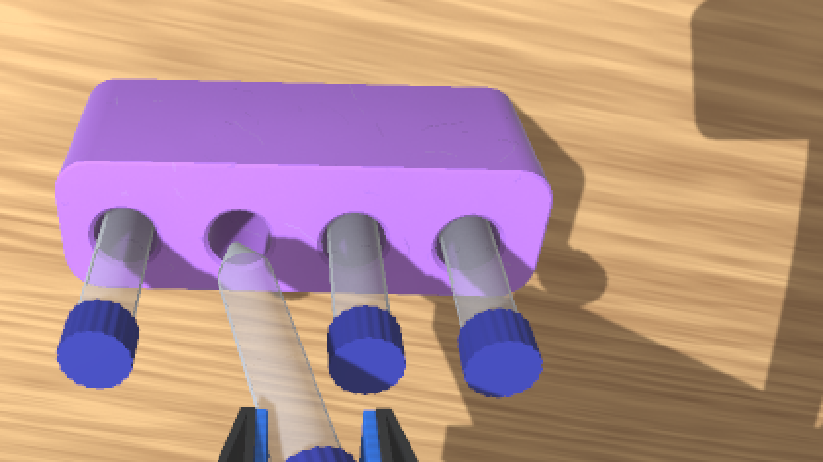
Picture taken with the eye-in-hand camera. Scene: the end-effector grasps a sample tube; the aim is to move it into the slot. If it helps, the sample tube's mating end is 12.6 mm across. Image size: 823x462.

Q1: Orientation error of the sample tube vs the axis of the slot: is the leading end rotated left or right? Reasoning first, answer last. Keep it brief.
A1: Leading end at x=235, y=247
50 mm back along its center line: x=284, y=392
If it were straight, that would be at x=224, y=393
The difference has a component of 60.3 px right
At about 5.25 px/mm, that's 60.3 / 5.25 = 11.5 mm
Its rear end leans asin(11.5 / 50) = 13° that way, so its leading end points left
Answer: Left
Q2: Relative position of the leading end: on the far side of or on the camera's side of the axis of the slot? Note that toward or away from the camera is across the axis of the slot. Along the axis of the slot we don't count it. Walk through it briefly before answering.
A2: Leading end at x=235, y=247, slot at x=239, y=241
Gap along the axis ≈ 10.0 mm
Pushed straight in, it lands at x=237, y=224
Its miss has a component of 16.3 px towards the camera
Scale that way ≈ 3.51 px/mm
Offset = 16.3 / 3.51 = 4.6 mm
Answer: Camera's side
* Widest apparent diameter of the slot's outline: 64 px
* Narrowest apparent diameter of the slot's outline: 54 px
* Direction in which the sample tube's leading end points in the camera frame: [-0.21, -0.65, 0.73]
